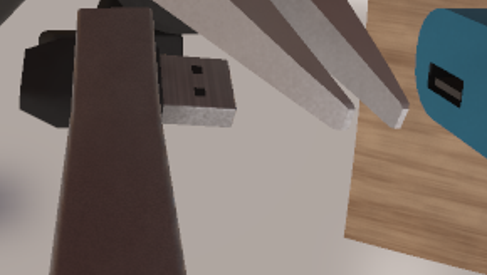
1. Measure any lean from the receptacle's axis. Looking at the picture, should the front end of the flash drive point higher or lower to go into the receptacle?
higher
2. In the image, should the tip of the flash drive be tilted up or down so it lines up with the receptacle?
up
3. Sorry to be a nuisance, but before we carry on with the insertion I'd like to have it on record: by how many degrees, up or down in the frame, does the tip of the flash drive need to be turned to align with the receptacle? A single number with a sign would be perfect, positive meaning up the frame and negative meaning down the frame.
+6°
